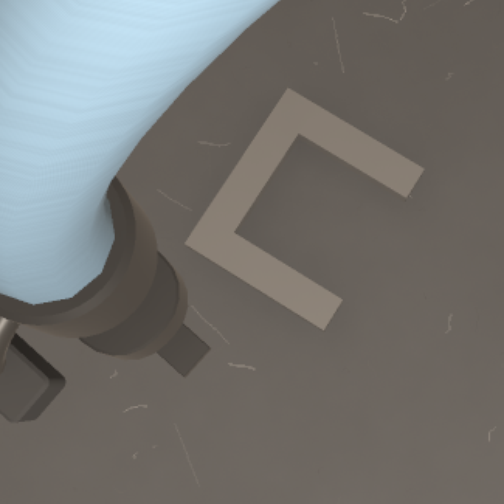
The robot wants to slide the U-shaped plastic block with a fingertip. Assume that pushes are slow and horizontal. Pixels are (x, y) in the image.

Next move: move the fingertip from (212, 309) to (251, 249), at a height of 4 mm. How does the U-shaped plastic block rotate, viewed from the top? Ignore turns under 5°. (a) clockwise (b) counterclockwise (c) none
c
